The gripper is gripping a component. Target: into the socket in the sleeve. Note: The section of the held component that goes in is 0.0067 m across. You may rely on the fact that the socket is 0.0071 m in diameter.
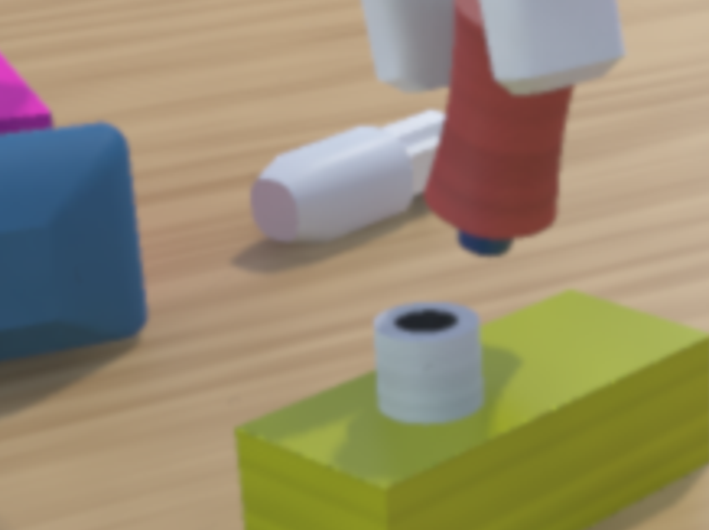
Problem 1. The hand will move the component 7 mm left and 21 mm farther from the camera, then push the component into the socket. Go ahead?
Not yet. That move goes the wrong way. Tilt the component's upper end 10° left and 14° farther from the camera, pivoting on its tip. Move the component 7 mm left and 21 mm closer to the camera. Then push it straight in.
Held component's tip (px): (484, 242)
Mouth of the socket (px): (426, 321)
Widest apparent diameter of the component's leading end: 57 px
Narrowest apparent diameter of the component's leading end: 31 px
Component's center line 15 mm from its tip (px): (502, 135)
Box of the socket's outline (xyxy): [394, 309, 458, 333]
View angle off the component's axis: 57°
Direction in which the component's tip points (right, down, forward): [-0.25, 0.78, 0.57]
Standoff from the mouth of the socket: 1 mm
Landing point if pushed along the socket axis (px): (484, 250)
